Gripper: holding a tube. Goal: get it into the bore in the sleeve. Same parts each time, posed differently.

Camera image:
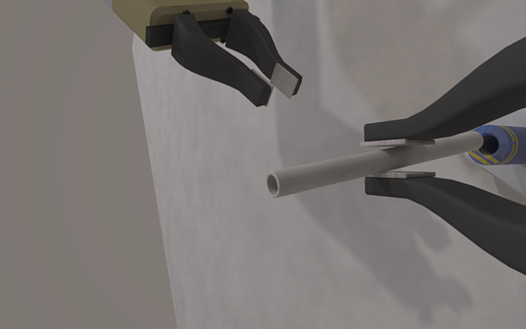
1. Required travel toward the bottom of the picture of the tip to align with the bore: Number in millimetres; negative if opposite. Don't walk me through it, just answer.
+2
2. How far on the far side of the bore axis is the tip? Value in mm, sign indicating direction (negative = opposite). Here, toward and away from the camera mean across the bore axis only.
0
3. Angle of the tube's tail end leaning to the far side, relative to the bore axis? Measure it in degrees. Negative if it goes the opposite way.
+0.3
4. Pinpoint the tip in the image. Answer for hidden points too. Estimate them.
[474, 140]

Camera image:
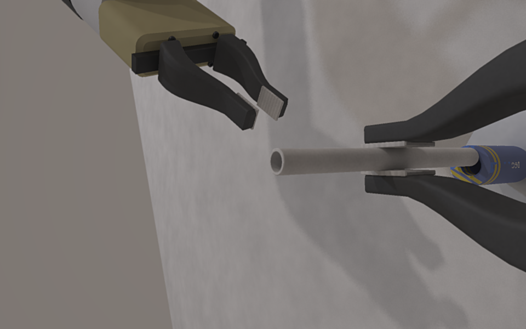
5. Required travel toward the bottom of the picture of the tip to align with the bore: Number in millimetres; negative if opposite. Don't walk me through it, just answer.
+3
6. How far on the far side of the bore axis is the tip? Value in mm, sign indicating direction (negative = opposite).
-1
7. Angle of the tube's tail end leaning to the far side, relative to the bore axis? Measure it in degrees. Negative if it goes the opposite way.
-2.1
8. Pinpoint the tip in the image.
[469, 156]

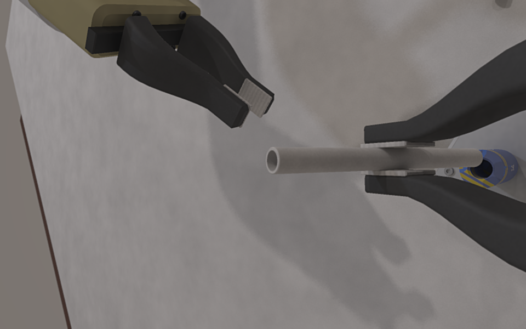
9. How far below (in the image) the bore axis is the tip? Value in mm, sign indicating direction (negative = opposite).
-5
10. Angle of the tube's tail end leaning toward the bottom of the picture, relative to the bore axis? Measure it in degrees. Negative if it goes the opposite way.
-0.4
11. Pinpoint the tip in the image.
[473, 157]

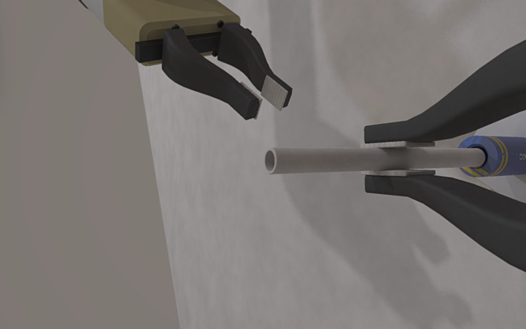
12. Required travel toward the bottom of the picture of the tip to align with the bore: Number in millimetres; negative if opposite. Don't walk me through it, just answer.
0
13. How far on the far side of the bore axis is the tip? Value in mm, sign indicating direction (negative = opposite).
0
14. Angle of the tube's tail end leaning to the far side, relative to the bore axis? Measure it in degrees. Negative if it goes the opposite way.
0.0
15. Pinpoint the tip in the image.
[475, 157]

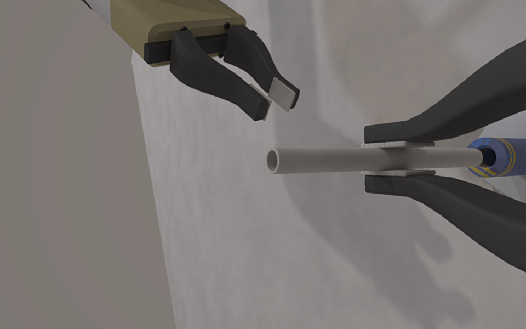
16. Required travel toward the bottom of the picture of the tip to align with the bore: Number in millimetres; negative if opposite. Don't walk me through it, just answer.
0
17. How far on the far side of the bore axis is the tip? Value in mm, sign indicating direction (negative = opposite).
0
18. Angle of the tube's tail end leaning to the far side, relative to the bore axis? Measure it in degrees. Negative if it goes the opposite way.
0.0
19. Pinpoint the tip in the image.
[473, 157]

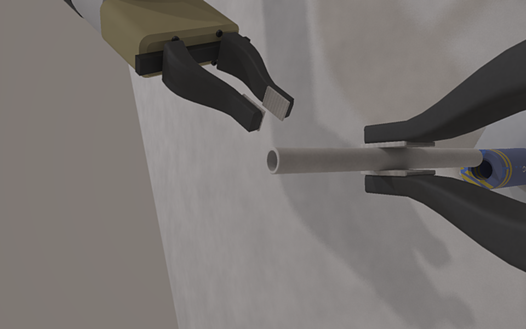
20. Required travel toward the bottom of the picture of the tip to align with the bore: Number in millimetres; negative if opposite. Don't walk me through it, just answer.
+5
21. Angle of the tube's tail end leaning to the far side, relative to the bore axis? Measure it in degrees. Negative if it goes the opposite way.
-0.1
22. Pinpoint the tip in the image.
[473, 157]

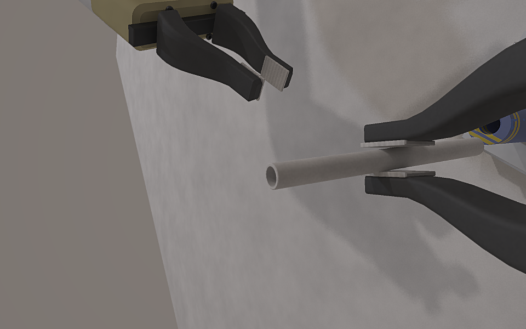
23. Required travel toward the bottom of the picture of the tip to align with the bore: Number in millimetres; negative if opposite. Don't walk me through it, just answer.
-8
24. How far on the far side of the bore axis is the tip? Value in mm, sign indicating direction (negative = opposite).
+2
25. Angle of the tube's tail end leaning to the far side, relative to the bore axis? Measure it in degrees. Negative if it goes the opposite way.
+2.3
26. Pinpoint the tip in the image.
[474, 146]

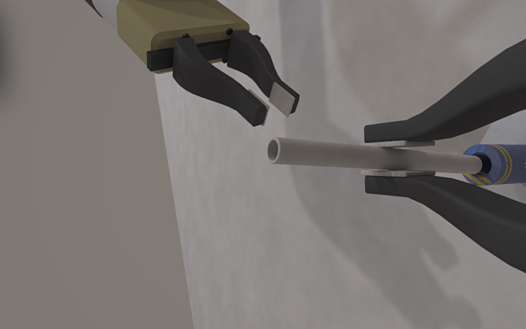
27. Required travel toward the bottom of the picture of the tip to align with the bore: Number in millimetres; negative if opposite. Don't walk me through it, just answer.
0
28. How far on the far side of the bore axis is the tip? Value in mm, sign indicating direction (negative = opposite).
+2
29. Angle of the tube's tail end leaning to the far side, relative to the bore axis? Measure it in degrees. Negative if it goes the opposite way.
-4.0
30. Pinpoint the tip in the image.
[472, 164]
